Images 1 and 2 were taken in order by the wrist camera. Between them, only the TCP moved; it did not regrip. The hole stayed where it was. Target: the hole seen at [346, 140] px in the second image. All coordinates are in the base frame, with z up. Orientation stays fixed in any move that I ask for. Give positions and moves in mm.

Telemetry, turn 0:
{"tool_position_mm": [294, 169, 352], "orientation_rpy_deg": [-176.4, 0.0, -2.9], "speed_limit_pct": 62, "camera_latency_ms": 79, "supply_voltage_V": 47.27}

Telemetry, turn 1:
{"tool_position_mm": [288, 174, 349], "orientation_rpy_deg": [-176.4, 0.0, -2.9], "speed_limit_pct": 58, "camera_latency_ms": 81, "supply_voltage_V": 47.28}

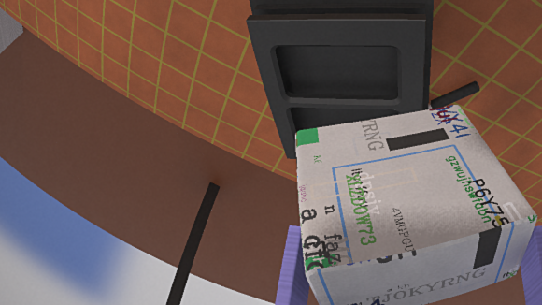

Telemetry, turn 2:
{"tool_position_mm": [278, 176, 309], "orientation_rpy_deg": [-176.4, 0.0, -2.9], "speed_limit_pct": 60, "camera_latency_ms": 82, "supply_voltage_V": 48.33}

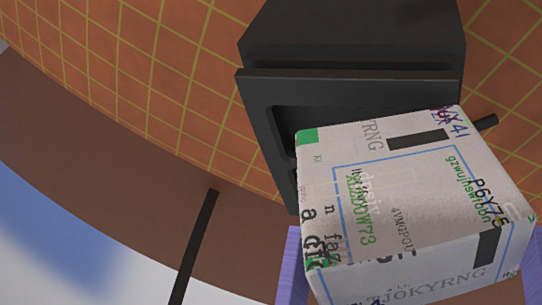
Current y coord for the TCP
176 mm

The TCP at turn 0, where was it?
[294, 169, 352]

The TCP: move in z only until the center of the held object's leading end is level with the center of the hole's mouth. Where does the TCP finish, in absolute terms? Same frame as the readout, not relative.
[278, 176, 296]

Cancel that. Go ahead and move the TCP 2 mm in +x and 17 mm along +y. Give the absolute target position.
[280, 193, 309]
